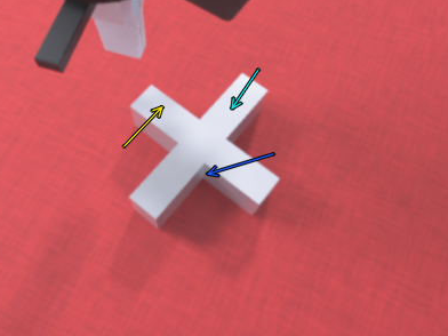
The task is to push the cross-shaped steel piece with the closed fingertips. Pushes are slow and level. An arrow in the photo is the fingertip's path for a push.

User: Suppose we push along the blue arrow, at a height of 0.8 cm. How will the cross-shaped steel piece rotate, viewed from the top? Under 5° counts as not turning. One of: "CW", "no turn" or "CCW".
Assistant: CW
